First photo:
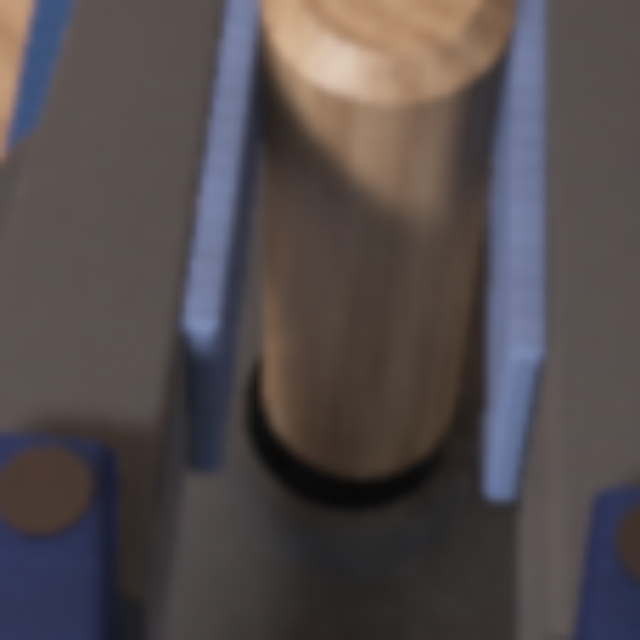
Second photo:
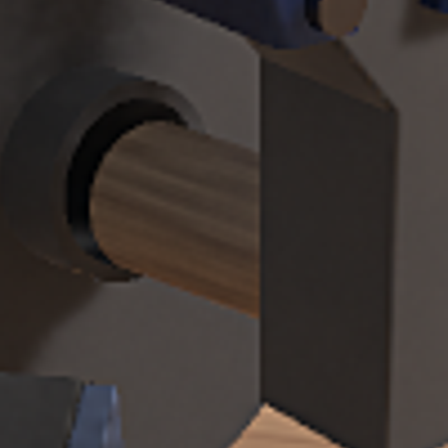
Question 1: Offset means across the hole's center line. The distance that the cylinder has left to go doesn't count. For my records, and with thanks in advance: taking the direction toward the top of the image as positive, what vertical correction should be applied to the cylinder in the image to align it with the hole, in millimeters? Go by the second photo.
+0.7 mm
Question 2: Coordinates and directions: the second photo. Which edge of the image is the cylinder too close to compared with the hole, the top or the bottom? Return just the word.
bottom
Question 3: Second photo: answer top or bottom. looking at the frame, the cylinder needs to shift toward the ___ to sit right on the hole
top
